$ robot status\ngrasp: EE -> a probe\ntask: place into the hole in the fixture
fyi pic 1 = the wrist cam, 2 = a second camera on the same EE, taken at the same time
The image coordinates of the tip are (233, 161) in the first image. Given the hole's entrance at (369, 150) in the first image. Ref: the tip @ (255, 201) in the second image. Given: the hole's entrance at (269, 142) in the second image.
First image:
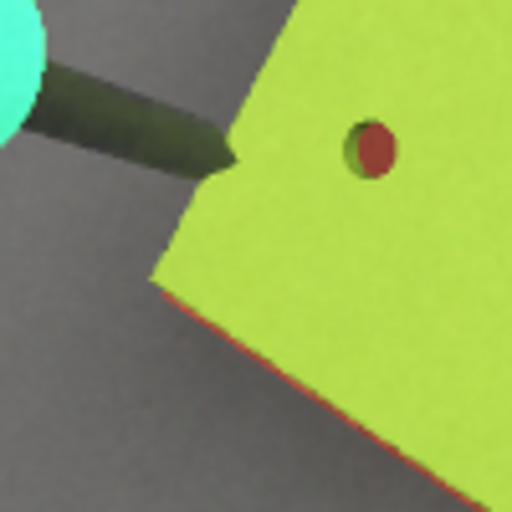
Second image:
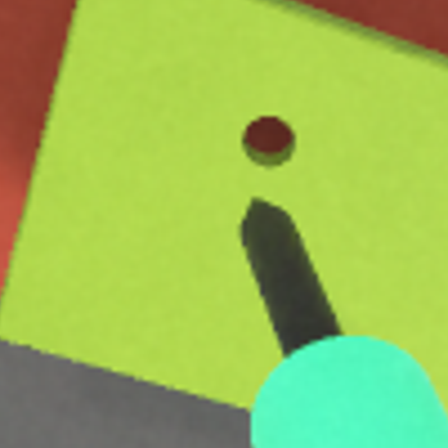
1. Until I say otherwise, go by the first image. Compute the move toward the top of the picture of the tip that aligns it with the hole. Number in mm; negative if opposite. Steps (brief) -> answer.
Tip at (233, 161), hole at (369, 150)
Gap along the axis ≈ 20.8 mm
Pushed straight in, it lands at (338, 160)
Its miss has a component of 10.0 px toward the bottom of the picture
Scale that way ≈ 12.05 px/mm
Offset = 10.0 / 12.05 = 0.8 mm
=> 0.8

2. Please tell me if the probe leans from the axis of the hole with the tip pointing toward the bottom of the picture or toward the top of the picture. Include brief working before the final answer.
Tip at (233, 161)
30 mm back along its center line: (32, 93)
If it were straight, that would be at (24, 164)
The difference has a component of 71.2 px toward the top of the picture
At about 16.63 px/mm, that's 71.2 / 16.63 = 4.3 mm
Its rear end leans asin(4.3 / 30) = 8° that way, so its tip points toward the bottom of the picture
=> Down

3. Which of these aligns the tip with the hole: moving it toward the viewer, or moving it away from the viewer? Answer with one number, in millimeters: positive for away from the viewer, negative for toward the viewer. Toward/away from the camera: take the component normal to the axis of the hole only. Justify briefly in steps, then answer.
The first image: tip at (233, 161), hole at (369, 150)
The second image: tip at (255, 201), hole at (269, 142)
Let g be the gap along the axis, d the offset away from the first image's camera, and s the offset downward in the first image
s ≈ 0.8 mm
In the first image it looks 10.1 mm out along the axis: 0.36 g + 0.93 d - 0.01 s = 10.1
In the second image it looks 4.8 mm out along the axis: 0.35 g - 0.92 d + 0.17 s = 4.8
Solving: g = 20.8 mm, d = 2.8 mm
=> -2.8
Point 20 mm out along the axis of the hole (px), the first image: (273, 150)
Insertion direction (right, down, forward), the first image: [0.32, 0.14, 0.94]
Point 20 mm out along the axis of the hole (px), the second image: (272, 227)
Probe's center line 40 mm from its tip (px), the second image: (345, 424)
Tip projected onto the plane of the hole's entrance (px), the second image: (253, 114)

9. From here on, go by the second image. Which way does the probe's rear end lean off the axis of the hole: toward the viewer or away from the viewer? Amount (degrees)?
Toward, 1°

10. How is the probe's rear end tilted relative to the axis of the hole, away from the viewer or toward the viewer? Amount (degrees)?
Toward, 1°
